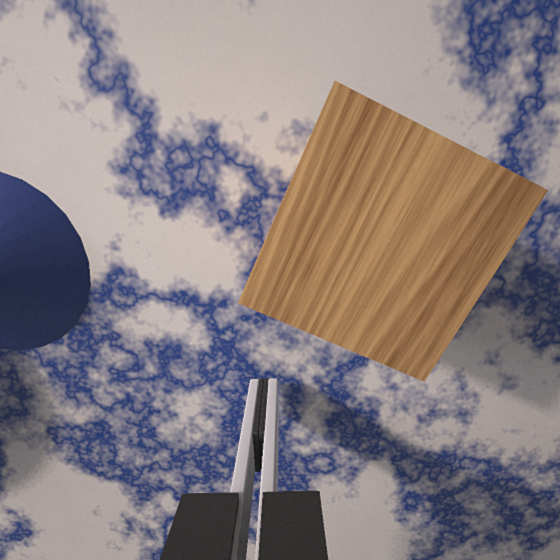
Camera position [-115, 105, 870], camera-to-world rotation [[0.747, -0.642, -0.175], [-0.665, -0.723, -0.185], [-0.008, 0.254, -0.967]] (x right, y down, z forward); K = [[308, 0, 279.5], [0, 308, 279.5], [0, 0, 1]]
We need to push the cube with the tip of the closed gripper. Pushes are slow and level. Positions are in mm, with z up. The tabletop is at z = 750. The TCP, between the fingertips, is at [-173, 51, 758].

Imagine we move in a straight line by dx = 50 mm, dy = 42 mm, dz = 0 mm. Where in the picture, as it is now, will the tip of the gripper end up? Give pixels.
[287, 239]

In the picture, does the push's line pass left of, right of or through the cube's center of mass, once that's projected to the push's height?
Left of it

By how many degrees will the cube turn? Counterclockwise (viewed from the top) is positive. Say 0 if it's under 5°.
-27
